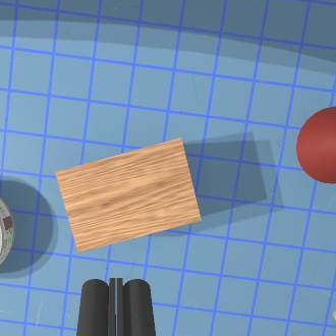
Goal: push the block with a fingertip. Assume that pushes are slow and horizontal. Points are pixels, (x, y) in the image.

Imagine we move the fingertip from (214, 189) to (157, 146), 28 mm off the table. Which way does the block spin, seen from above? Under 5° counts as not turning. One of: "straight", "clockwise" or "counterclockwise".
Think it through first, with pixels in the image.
In the image, it goes mostly left.
The center of mass is at (127, 193).
The push's line passes above the center of mass.
Pushing left, above the center of mass, turns it counterclockwise.
Answer: counterclockwise
